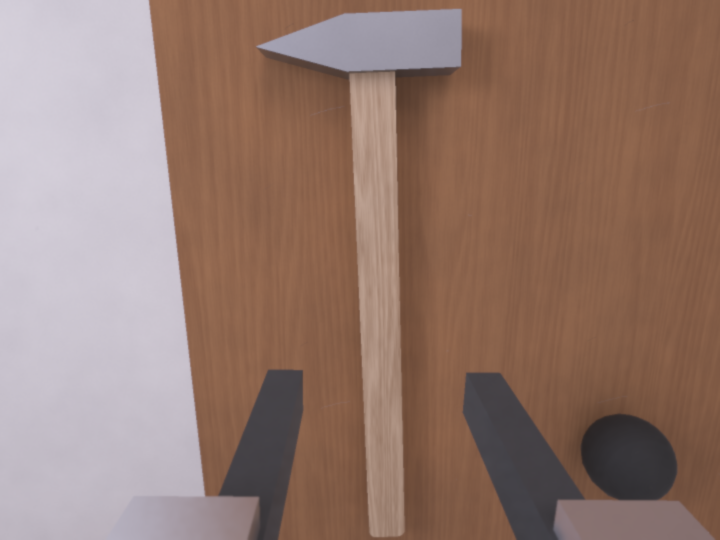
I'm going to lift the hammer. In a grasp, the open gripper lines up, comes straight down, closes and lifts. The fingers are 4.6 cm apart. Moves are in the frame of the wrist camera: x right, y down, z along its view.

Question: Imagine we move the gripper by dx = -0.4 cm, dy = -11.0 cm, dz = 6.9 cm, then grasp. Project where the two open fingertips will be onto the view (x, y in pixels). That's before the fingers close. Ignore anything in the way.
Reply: [313, 94] and [418, 97]

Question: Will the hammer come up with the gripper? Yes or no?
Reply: No
